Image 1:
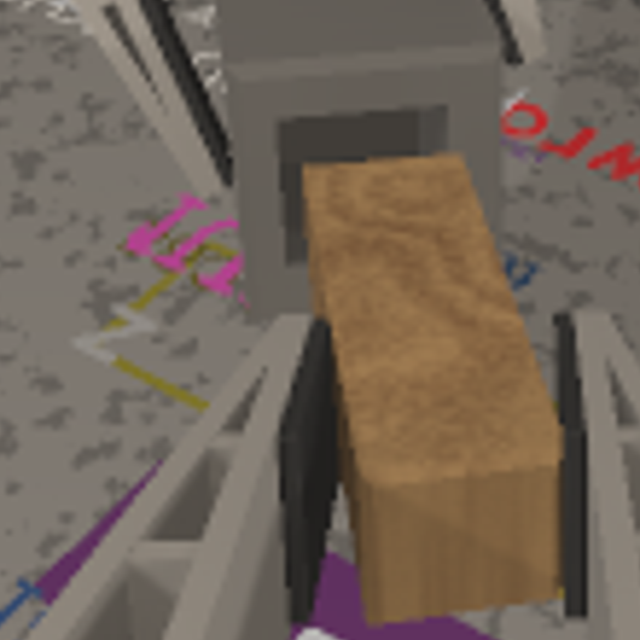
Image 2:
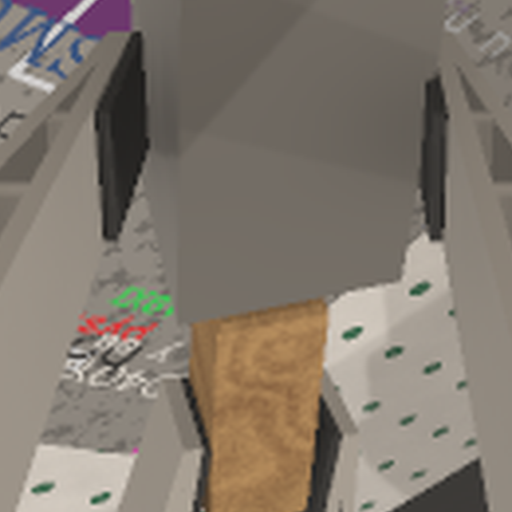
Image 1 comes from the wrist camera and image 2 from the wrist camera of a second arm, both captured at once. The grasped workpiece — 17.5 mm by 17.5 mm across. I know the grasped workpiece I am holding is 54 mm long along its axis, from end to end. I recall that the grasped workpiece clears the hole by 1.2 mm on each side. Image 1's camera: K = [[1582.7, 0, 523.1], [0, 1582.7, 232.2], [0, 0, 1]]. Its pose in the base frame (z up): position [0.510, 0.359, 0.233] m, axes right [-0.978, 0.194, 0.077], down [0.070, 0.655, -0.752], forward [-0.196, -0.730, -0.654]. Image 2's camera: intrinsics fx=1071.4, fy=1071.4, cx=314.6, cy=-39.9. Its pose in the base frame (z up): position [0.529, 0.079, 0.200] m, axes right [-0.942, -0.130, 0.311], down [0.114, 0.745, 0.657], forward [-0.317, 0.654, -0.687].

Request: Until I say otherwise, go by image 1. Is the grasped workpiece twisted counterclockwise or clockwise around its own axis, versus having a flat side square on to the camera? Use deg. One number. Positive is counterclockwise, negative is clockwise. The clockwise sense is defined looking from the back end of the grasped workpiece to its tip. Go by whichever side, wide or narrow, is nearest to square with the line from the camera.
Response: -10
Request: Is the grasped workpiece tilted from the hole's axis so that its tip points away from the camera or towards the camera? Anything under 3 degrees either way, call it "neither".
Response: neither
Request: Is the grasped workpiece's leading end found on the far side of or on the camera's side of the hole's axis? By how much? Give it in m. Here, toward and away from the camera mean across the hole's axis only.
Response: 0.001 m to the camera's side
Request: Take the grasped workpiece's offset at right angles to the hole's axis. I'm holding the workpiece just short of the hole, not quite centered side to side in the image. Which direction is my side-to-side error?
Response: Rightward.
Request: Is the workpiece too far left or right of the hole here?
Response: right
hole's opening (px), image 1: (365,187)
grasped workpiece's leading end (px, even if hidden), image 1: (383,223)
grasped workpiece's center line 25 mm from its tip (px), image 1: (416,350)
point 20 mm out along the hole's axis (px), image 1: (388,277)
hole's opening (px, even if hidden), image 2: (255,225)
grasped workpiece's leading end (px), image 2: (259,274)
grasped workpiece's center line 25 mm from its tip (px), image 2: (252,378)
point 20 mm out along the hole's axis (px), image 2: (250,315)
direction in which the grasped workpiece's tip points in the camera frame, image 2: [0.07, -0.85, -0.52]
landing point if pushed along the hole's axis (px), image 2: (262,228)
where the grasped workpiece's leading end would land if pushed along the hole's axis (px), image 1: (372,180)
